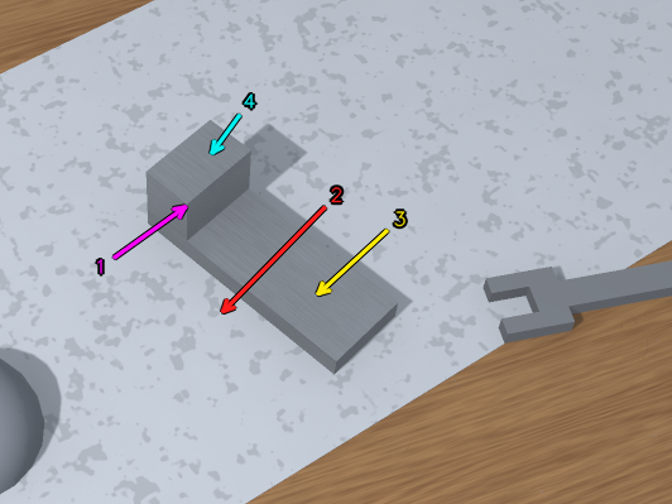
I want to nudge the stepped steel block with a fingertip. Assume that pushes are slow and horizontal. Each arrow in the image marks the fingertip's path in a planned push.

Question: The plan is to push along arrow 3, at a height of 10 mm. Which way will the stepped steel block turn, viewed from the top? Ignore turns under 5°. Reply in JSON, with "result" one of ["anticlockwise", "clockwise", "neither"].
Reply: {"result": "clockwise"}
